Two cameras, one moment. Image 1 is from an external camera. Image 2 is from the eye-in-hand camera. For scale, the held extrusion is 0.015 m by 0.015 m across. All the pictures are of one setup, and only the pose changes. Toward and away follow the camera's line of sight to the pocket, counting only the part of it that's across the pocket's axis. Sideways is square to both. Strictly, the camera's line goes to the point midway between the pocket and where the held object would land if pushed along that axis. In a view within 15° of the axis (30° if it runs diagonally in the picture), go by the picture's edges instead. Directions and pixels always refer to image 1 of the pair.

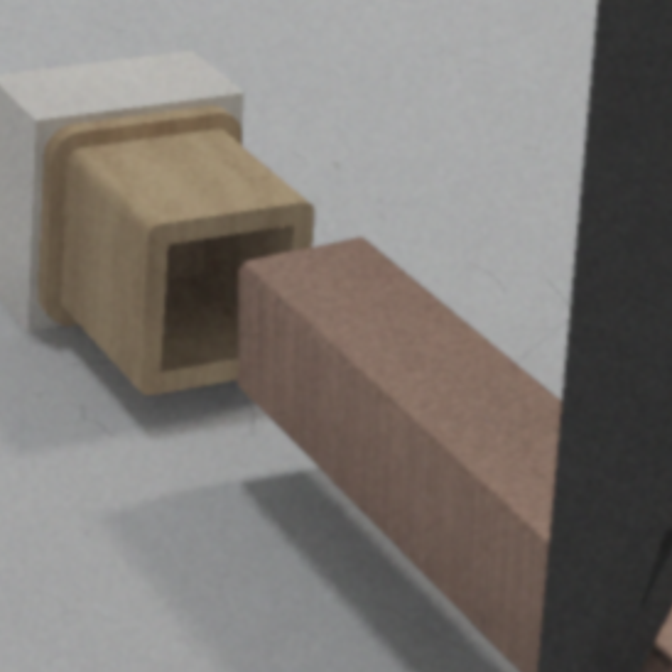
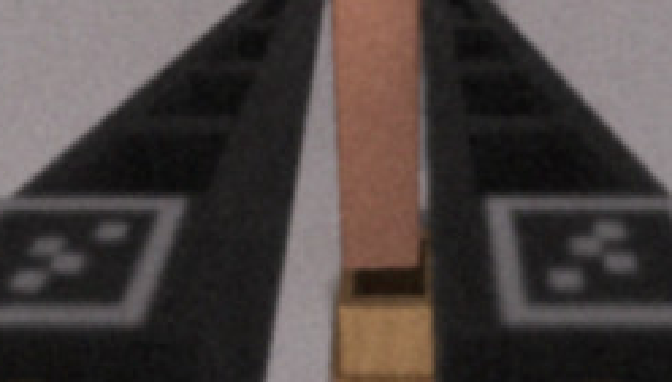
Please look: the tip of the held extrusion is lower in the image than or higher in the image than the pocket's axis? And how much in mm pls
4.3 mm higher
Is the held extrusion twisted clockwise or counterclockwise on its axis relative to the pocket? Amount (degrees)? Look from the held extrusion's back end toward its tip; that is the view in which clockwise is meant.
3.5 deg counterclockwise
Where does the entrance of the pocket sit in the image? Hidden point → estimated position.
[227, 298]

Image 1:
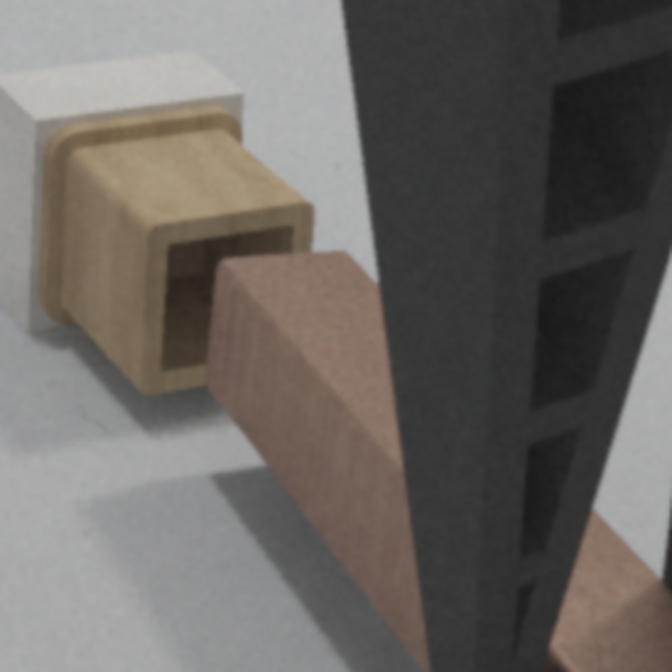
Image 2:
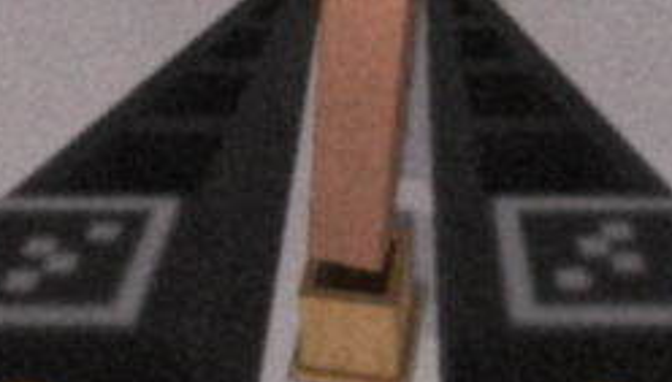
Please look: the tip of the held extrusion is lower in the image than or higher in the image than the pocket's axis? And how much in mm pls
2.0 mm higher
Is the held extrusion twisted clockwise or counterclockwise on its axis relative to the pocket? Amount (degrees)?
2.2 deg clockwise
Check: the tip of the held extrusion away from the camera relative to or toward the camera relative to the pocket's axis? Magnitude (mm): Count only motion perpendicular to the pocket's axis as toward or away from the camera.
2.2 mm toward
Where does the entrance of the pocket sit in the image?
[227, 298]

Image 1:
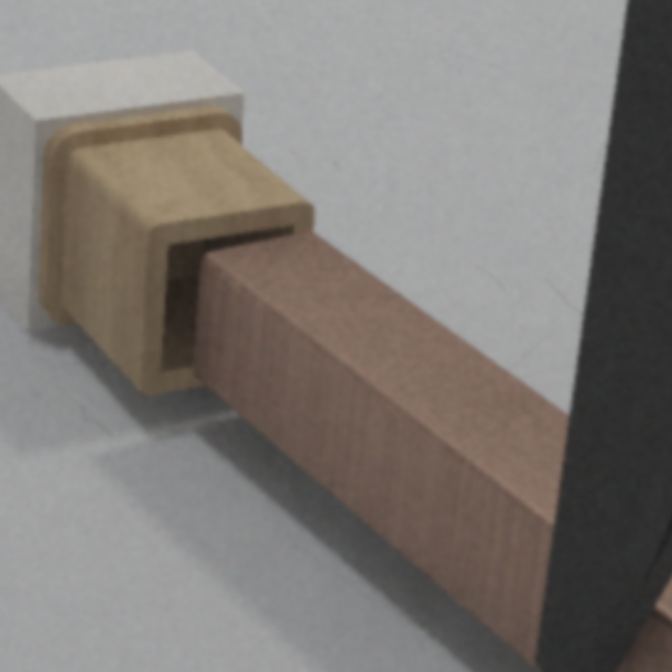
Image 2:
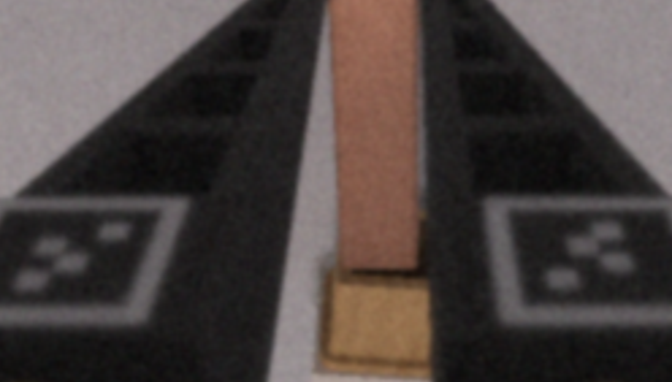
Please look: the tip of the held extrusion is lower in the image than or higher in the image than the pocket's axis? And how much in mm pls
1.6 mm higher
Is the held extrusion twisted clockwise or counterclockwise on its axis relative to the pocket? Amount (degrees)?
0.5 deg clockwise
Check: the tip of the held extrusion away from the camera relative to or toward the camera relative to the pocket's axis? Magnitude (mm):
1.6 mm away
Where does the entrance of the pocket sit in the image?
[227, 298]

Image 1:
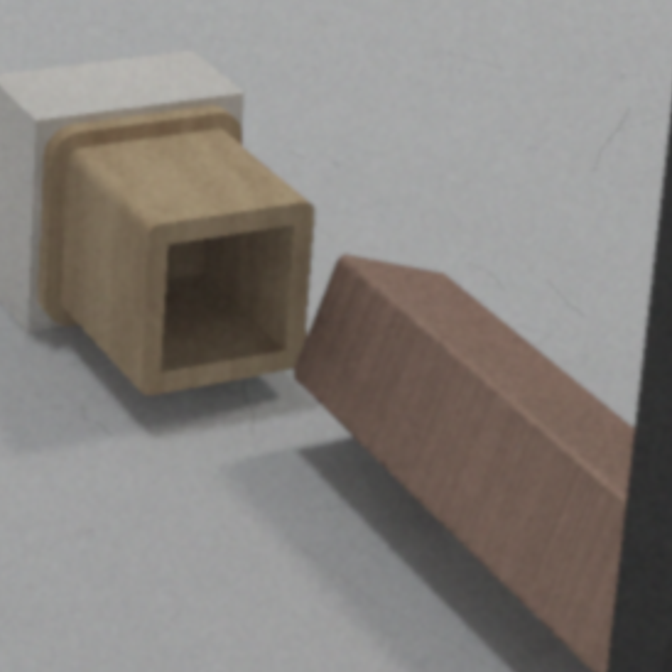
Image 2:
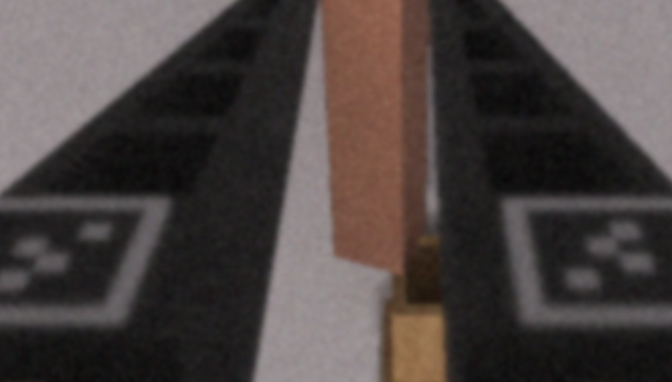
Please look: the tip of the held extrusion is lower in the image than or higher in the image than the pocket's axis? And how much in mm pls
8.2 mm higher
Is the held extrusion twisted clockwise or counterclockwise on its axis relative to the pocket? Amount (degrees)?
18.7 deg clockwise
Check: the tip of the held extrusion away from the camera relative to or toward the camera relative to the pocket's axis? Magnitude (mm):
9.3 mm away
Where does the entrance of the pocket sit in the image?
[227, 298]

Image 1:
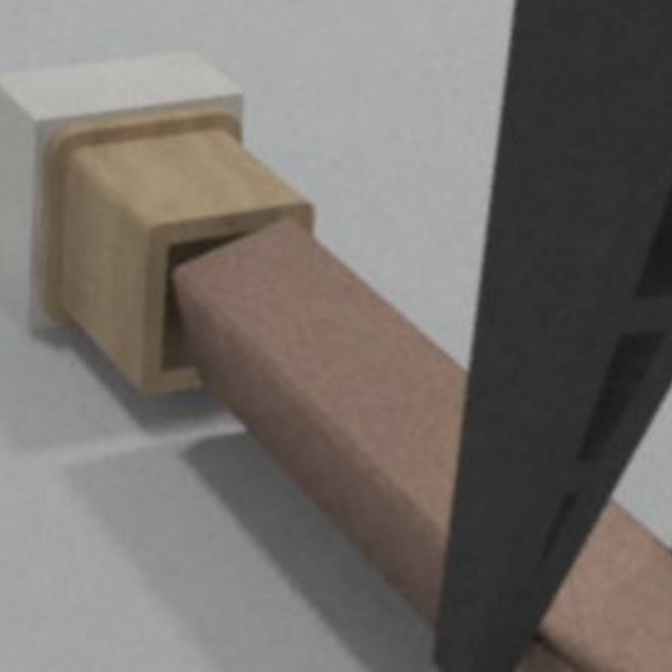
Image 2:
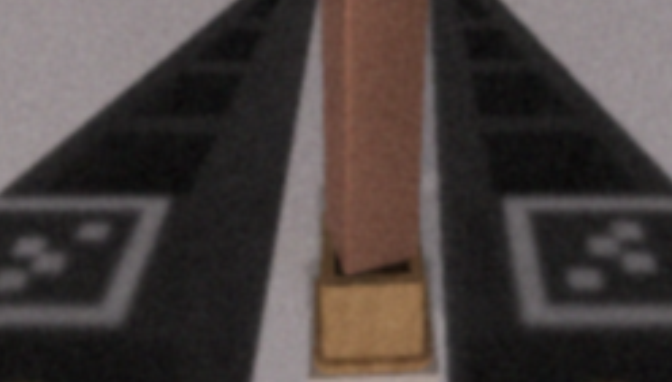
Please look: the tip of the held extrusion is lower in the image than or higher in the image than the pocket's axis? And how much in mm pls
1.3 mm higher
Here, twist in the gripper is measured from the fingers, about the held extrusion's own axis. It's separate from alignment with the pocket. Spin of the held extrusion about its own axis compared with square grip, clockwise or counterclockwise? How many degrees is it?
20.0 deg counterclockwise
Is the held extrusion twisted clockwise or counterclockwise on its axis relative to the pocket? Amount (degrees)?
16.9 deg counterclockwise
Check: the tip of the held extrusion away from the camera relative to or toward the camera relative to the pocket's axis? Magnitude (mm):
1.1 mm toward
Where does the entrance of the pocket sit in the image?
[227, 298]
